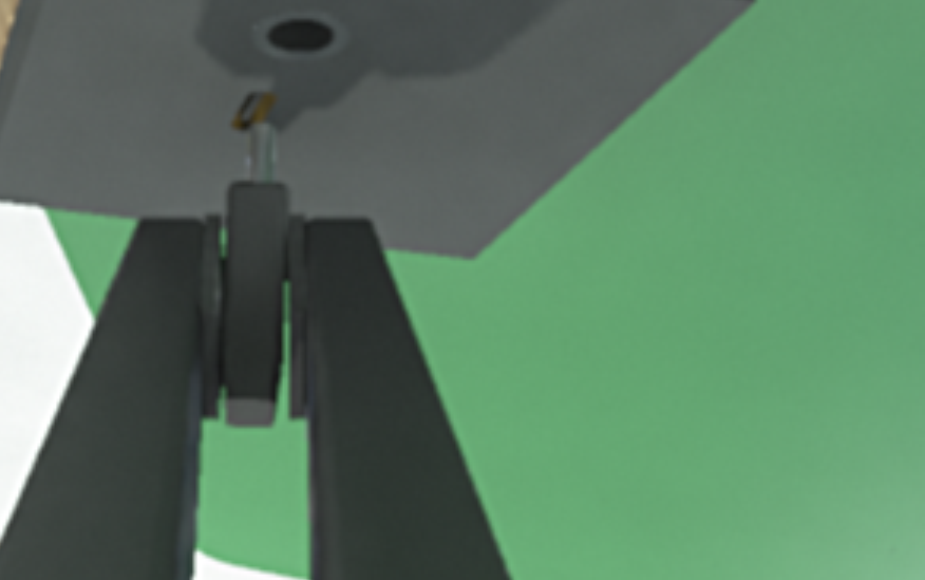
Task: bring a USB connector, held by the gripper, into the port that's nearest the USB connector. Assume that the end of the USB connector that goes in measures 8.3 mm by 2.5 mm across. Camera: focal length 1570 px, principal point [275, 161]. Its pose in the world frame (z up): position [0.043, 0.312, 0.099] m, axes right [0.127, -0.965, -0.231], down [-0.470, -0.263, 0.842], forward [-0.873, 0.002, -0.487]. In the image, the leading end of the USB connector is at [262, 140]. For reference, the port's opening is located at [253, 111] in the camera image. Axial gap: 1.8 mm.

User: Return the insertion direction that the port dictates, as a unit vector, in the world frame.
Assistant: [0.04, 0.24, -0.97]
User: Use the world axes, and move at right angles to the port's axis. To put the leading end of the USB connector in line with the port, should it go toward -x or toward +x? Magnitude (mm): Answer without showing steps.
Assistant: +x, 2.6 mm
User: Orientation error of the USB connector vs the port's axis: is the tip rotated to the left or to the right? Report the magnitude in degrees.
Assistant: right, 2°
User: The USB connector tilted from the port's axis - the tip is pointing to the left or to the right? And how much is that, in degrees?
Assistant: right, 2°
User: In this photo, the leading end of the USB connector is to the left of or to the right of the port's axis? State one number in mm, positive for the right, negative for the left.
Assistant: 0.9
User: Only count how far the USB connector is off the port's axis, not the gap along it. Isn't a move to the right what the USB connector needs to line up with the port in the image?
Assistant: No
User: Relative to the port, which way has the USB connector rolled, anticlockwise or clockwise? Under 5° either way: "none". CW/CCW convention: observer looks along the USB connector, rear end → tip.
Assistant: anticlockwise
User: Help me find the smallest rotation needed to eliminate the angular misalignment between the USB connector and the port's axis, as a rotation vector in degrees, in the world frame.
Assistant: [2, 0, 0]
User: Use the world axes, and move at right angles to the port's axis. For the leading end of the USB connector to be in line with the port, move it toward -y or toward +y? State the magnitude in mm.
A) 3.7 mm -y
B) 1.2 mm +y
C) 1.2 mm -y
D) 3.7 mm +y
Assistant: B
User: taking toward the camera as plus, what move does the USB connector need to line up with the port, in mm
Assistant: +2.7 mm
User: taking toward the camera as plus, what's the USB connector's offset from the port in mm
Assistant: -2.7 mm
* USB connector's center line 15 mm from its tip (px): [255, 281]
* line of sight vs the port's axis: 62°
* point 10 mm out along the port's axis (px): [252, 204]
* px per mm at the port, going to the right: 10.2
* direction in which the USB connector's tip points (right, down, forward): [0.04, -0.89, 0.45]
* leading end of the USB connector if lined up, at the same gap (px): [253, 128]
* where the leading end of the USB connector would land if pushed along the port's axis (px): [262, 124]
